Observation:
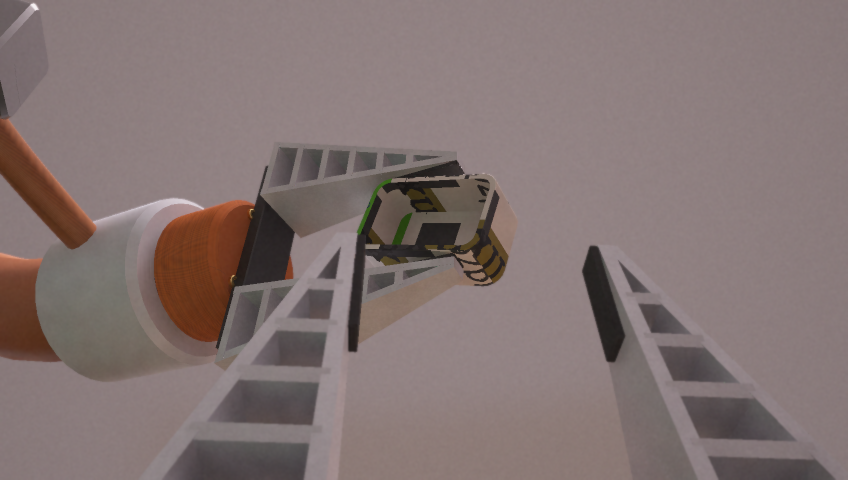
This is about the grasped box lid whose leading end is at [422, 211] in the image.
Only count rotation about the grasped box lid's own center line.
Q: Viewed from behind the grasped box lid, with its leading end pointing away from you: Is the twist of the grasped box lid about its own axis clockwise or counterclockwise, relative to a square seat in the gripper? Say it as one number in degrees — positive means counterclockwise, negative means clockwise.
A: 16
